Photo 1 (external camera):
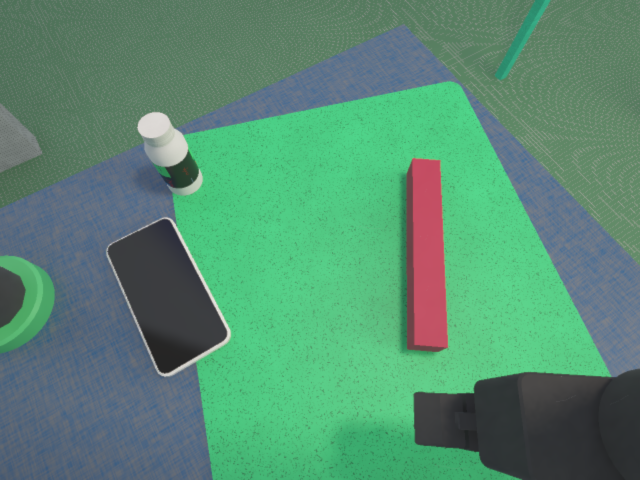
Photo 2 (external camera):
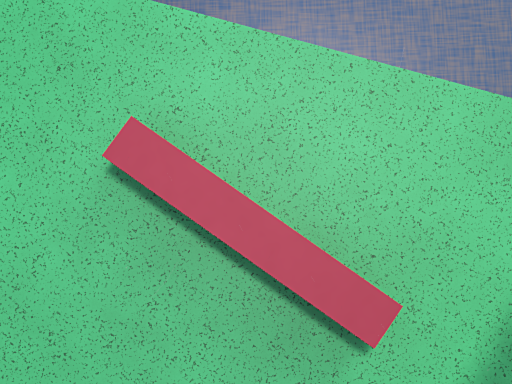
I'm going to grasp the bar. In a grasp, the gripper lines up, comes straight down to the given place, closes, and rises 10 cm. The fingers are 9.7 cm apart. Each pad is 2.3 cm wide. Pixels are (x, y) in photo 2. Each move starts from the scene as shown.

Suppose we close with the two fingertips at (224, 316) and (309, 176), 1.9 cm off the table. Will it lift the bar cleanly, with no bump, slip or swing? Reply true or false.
true

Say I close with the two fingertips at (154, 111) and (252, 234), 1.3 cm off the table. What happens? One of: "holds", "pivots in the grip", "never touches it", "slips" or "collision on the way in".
collision on the way in

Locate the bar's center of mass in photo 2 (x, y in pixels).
(250, 231)
